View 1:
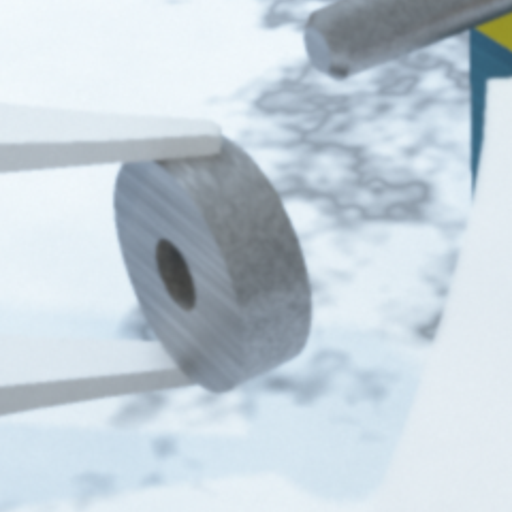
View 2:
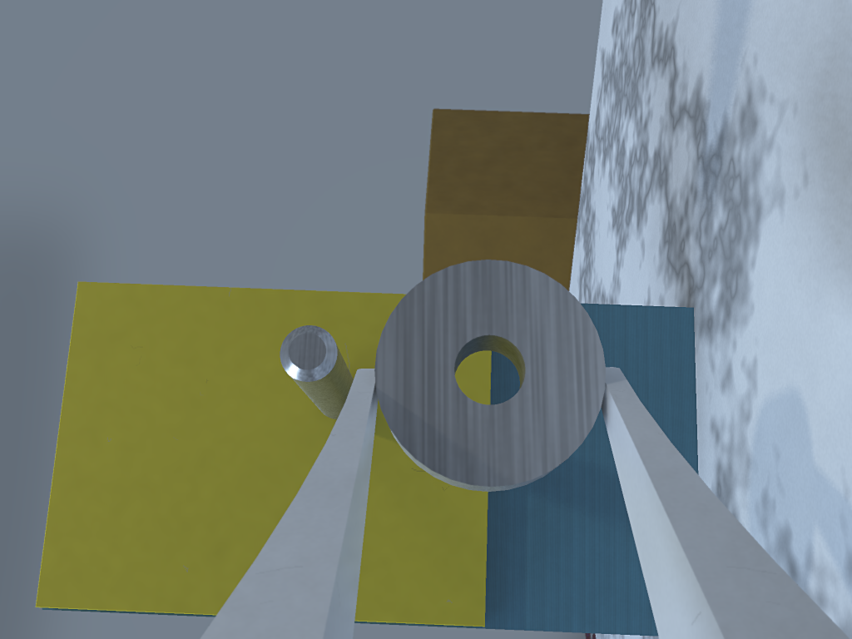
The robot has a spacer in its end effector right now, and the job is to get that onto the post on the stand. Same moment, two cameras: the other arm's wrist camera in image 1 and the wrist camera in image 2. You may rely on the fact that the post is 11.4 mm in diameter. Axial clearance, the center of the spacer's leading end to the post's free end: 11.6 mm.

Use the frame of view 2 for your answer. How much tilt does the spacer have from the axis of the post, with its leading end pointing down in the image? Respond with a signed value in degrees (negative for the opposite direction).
1
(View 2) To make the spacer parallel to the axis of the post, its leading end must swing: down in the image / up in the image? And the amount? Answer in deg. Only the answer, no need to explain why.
1° up
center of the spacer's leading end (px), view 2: [486, 382]
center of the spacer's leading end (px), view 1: [243, 245]
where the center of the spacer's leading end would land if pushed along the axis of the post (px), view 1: [305, 217]
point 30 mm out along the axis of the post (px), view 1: [137, 118]
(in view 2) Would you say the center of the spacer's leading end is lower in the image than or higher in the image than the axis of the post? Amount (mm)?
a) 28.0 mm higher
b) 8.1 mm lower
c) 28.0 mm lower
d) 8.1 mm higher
b
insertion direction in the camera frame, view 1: [0.80, -0.30, 0.52]
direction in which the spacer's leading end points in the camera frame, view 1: [0.79, -0.28, 0.55]
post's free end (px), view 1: [316, 49]
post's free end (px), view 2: [307, 351]
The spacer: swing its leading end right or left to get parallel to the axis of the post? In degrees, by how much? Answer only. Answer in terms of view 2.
1° left
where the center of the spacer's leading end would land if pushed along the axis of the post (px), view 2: [483, 392]
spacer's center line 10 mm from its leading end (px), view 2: [489, 372]
